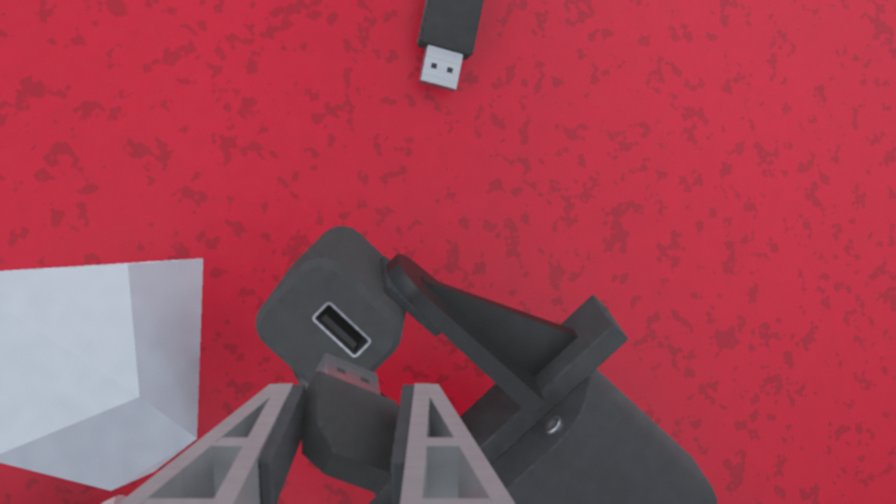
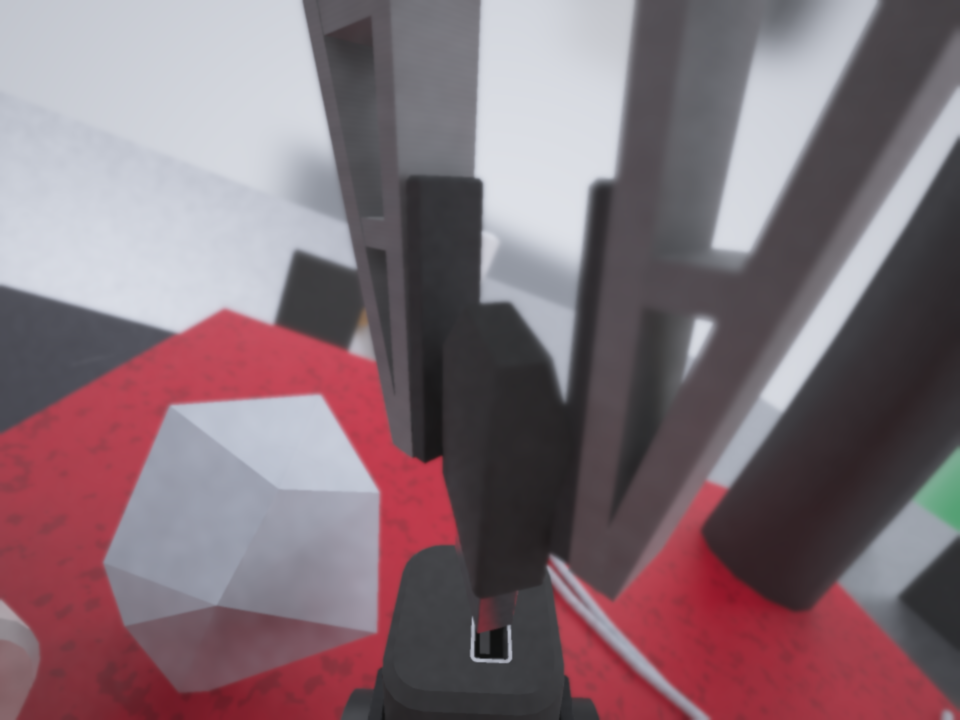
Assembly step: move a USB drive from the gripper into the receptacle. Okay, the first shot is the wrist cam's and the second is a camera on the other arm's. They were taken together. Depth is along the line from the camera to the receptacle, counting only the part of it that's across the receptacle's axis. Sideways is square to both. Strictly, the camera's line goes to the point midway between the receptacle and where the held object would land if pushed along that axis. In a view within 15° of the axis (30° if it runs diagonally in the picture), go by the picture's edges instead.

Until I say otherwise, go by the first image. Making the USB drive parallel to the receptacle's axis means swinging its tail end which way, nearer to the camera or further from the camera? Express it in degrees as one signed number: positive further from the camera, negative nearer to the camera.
-3
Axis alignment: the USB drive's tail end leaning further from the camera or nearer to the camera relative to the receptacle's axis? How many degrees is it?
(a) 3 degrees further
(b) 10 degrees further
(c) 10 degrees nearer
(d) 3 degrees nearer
a
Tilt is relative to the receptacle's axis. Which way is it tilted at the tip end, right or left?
left
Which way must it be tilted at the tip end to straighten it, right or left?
right
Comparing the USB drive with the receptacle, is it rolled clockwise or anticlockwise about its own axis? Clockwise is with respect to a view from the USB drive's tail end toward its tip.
anticlockwise
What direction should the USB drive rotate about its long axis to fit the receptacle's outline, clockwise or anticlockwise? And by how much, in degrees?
clockwise, 17 degrees
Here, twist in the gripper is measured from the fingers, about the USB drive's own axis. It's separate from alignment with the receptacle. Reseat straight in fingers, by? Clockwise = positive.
-29°
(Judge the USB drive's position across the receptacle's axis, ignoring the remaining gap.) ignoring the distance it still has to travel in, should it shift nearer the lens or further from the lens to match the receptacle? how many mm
nearer the lens, 3.7 mm
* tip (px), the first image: [346, 371]
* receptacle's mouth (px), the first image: [341, 329]
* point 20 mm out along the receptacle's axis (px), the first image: [329, 361]
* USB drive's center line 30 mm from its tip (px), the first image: [354, 451]
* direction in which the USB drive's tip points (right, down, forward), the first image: [-0.16, -0.34, 0.93]
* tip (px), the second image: [481, 582]
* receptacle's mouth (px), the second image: [491, 619]
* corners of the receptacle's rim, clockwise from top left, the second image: [476, 584], [505, 585], [508, 660], [473, 658]
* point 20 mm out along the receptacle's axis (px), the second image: [496, 510]
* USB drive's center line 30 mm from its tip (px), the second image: [499, 396]
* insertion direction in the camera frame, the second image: [-0.03, 0.93, 0.36]
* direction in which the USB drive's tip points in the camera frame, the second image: [-0.05, 0.84, 0.54]
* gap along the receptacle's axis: 12.8 mm
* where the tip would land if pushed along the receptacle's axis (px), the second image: [478, 652]
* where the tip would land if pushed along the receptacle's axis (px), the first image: [353, 350]
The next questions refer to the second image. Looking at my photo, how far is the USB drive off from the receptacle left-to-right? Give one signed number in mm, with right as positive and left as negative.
-1.6 mm
